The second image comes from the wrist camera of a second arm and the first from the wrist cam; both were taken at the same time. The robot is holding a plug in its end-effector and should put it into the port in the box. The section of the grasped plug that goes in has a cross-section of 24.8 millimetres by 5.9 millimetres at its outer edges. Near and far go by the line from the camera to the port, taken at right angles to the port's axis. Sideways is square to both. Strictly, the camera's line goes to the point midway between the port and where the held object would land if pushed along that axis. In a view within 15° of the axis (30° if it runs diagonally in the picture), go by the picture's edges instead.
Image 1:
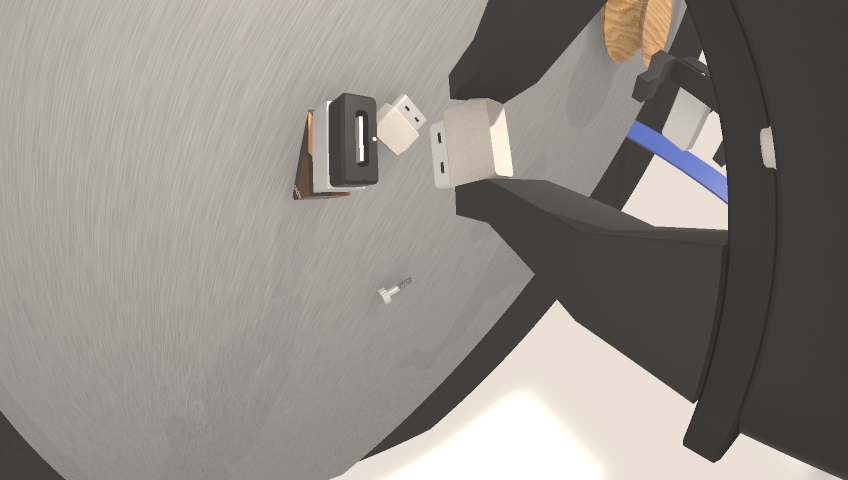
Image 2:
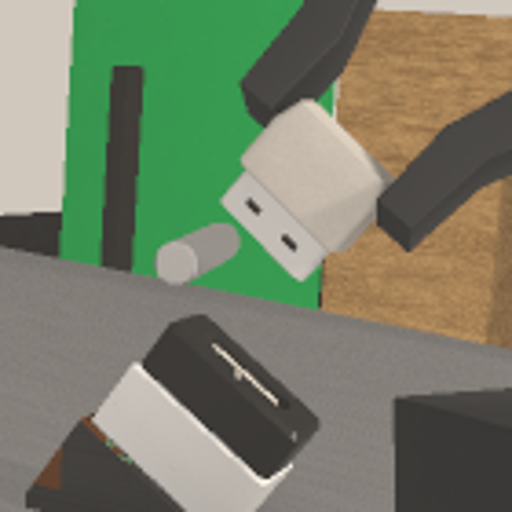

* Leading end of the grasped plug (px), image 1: x=437, y=156
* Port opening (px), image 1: x=362, y=138
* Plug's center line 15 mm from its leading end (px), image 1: x=468, y=146
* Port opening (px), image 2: x=247, y=371
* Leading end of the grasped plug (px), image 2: x=262, y=239
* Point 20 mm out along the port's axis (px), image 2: x=299, y=305
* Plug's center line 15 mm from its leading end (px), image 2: x=307, y=188
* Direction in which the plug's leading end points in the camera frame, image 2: [-0.62, 0.69, 0.38]
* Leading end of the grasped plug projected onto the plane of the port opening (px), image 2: x=182, y=345
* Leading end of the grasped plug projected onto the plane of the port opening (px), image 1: x=390, y=167

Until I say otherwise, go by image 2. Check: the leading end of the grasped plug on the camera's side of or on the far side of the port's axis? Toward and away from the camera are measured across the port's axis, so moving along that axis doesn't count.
Camera's side

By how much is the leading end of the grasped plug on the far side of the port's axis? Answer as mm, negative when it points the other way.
-11

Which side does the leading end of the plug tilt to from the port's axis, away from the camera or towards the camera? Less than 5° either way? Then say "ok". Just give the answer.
ok
